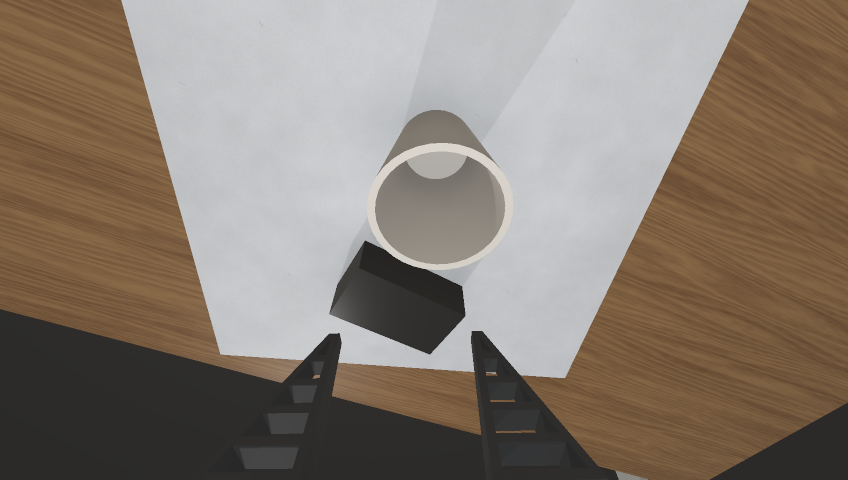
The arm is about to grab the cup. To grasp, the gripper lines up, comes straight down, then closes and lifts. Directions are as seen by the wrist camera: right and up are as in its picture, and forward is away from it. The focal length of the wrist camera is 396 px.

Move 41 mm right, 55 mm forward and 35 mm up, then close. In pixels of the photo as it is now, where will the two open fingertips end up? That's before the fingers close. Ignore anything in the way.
[442, 243] and [537, 241]

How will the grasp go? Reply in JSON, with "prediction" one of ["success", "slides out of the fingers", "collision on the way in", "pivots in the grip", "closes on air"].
{"prediction": "collision on the way in"}
